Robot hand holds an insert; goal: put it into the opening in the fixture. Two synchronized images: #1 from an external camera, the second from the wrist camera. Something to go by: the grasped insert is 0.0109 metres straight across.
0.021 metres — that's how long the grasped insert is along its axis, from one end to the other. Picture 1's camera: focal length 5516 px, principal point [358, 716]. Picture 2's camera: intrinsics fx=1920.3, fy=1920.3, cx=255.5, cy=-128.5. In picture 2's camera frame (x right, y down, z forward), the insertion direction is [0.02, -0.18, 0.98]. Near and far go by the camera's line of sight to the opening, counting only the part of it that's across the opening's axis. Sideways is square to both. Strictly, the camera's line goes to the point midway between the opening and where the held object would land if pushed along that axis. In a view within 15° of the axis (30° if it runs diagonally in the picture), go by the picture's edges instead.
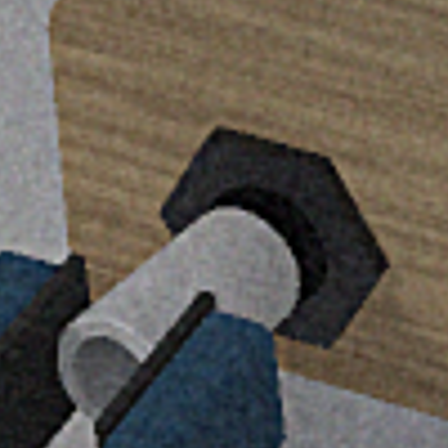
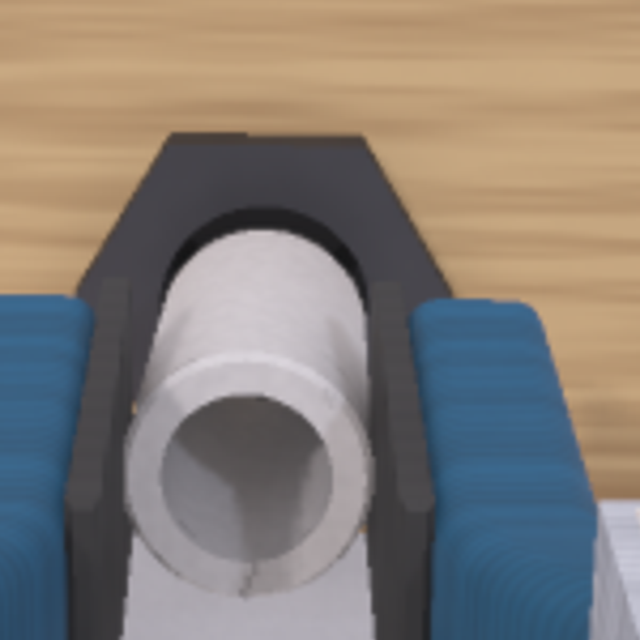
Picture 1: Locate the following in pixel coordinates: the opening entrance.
[267, 244]

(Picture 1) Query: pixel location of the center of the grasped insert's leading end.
[243, 267]

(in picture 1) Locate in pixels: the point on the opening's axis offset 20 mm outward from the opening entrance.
[145, 373]

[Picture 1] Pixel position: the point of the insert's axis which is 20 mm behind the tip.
[114, 374]

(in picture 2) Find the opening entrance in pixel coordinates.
[264, 305]

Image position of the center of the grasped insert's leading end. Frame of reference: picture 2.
[263, 330]

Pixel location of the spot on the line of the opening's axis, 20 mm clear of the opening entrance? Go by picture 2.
[258, 480]

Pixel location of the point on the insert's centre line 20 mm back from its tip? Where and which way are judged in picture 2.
[247, 473]

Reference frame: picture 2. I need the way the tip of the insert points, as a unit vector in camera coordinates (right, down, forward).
[0.04, -0.07, 1.00]

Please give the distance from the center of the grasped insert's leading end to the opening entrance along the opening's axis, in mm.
4.0 mm

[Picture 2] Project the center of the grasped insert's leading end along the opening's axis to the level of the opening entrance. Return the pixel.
[264, 301]

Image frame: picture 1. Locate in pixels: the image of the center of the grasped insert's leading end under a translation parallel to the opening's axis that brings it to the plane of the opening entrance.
[267, 242]

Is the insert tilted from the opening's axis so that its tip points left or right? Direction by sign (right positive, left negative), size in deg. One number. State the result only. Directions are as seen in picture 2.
+1

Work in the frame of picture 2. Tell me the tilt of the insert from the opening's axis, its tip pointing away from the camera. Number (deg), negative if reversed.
+6

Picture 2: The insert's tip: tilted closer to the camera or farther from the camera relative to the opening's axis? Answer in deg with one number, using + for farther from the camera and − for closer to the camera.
+6
